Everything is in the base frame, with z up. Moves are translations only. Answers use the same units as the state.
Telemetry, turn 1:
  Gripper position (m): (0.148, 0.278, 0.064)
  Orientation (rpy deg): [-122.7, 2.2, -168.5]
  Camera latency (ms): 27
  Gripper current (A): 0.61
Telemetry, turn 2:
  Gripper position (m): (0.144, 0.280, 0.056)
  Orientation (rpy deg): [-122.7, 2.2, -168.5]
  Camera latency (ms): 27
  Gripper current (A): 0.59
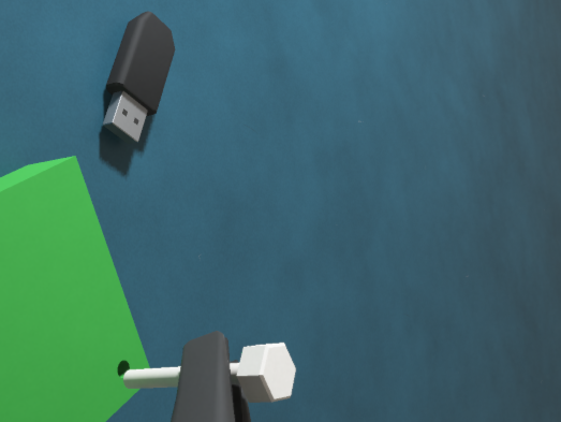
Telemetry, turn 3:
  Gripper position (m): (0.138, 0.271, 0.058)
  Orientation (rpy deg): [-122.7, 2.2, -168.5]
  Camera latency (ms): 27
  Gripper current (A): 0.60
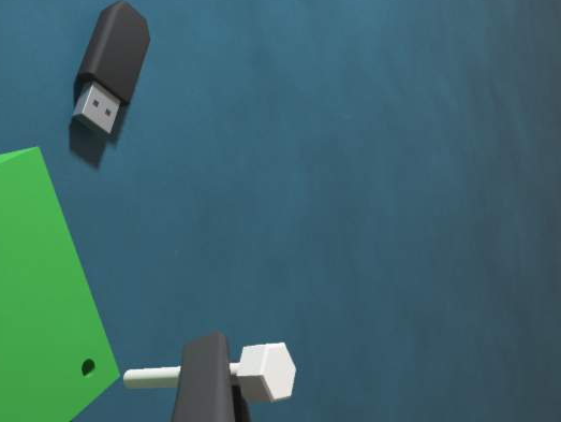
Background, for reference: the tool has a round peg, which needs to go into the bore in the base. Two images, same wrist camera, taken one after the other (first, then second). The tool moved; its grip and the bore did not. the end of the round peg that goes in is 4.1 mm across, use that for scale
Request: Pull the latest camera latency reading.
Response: 27 ms

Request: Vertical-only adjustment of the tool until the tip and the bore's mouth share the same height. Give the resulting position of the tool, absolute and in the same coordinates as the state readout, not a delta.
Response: (0.138, 0.271, 0.043)
